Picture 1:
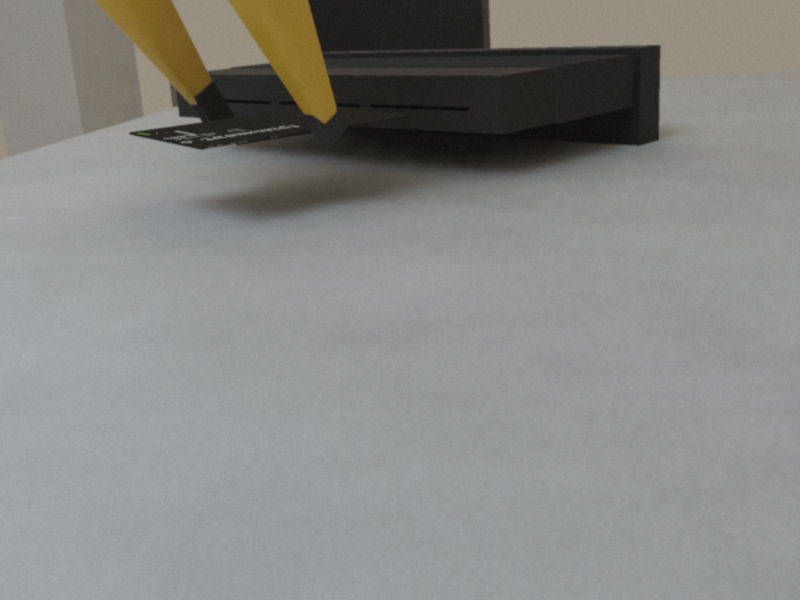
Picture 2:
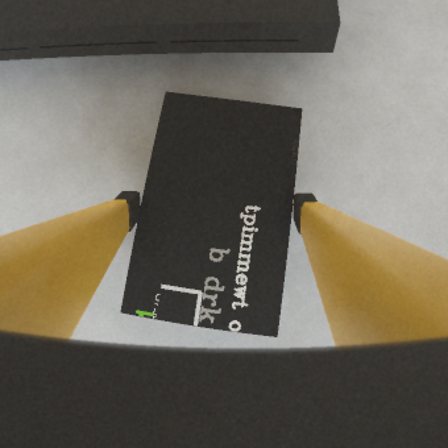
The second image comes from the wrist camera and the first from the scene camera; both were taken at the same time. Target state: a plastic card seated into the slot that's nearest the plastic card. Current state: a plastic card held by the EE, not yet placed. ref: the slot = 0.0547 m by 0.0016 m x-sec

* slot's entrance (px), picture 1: (417, 107)
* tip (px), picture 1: (366, 111)
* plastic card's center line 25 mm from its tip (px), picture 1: (313, 118)
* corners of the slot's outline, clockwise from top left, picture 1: (371, 104), (467, 107), (467, 111), (371, 107)
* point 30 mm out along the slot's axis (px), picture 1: (365, 116)
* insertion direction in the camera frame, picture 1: [0.68, -0.25, 0.69]
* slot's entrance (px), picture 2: (234, 40)
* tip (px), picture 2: (233, 100)
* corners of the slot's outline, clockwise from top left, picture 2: (171, 40), (297, 39), (296, 41), (172, 42)
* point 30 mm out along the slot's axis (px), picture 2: (233, 103)
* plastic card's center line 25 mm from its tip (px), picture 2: (223, 159)
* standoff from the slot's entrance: 29.5 mm
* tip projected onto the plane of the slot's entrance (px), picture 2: (234, 38)
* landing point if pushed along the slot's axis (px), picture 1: (417, 102)

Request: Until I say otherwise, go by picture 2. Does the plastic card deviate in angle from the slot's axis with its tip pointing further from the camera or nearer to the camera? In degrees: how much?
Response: 0°

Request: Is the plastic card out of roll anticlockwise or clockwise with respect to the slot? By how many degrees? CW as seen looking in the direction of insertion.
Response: 2° clockwise

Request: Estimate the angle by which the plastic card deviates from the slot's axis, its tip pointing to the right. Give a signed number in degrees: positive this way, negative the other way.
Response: 7

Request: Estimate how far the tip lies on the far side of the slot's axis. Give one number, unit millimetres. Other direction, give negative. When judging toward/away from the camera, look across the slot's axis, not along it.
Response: -2.0
